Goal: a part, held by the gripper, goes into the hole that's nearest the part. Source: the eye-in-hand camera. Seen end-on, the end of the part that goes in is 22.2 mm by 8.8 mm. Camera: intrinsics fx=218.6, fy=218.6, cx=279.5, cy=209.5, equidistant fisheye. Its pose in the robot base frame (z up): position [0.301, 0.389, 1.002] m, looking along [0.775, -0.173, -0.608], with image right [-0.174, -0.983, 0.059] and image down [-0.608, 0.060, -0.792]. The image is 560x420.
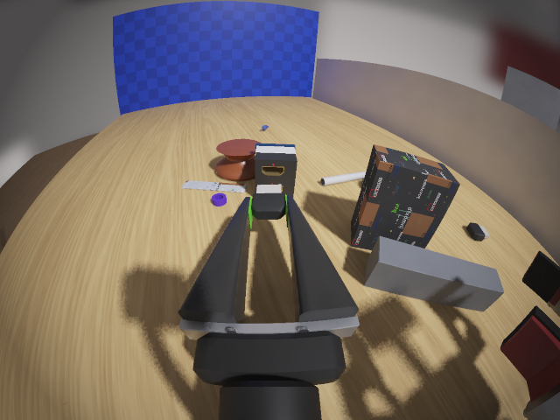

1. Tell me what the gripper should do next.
Swing the part's tail end 4° nearer to the camera, pivoting on its tip. Twist it 4° clockwise, as seen from its tail end. Move the part 3.7 mm to the right and 2.6 mm further from the camera. Then push it straight in.
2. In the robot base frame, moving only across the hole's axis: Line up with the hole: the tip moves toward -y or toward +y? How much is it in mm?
-y, 3.8 mm
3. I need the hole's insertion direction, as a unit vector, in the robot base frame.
[0.99, -0.14, 0.00]
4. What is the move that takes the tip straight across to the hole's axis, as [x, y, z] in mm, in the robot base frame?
[-0.5, -3.8, -2.4]
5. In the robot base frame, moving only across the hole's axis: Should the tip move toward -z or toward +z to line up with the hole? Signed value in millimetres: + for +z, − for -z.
-2.4
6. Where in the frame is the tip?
[269, 188]
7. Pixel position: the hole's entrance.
[272, 170]
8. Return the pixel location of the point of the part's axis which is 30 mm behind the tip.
[268, 209]
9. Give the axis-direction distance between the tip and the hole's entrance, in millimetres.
40.3 mm
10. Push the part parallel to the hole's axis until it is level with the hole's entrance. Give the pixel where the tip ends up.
[269, 168]
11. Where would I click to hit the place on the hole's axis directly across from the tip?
[273, 190]
